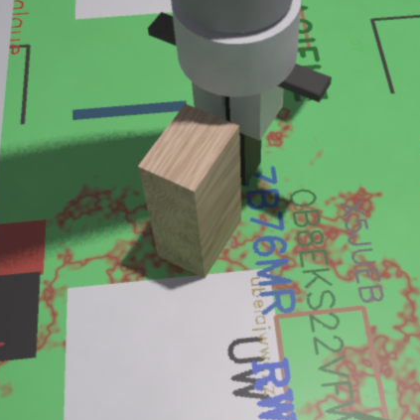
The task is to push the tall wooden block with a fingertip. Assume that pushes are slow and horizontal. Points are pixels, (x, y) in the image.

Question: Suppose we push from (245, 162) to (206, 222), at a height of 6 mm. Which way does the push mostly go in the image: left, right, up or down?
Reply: down

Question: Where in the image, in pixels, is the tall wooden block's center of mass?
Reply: (195, 196)

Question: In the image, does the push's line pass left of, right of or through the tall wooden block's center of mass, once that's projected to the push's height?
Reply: Through it

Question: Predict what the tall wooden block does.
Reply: It slides along with almost no turn.
